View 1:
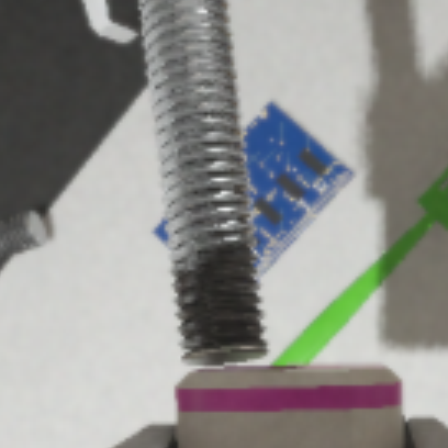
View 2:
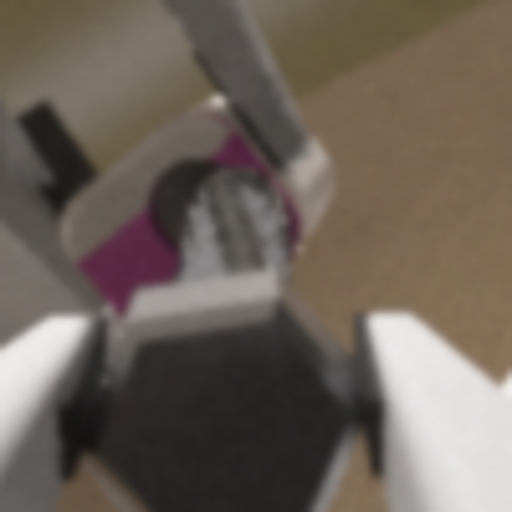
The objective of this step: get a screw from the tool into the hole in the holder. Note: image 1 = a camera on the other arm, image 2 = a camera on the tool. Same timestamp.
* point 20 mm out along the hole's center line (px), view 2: [170, 234]
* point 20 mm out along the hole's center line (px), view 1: [251, 248]

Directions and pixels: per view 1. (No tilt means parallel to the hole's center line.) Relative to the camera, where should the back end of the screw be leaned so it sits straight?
Toward the camera

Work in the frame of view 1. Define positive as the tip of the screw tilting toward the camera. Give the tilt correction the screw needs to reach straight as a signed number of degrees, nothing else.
-9

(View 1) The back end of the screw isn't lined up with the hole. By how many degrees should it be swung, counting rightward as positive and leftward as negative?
+5°

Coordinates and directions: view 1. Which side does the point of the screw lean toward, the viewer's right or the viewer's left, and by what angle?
The viewer's right, 5°
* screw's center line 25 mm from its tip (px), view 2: [235, 254]
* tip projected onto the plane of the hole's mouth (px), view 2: [239, 211]

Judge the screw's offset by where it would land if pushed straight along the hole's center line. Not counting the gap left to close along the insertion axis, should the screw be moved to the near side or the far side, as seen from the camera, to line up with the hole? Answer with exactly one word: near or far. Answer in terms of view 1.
near
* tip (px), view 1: [226, 359]
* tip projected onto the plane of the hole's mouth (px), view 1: [226, 368]
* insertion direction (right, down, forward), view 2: [0.13, -0.22, 0.97]
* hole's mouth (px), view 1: [255, 368]
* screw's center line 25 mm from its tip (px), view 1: [209, 218]
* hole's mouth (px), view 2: [198, 209]
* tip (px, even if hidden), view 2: [238, 213]
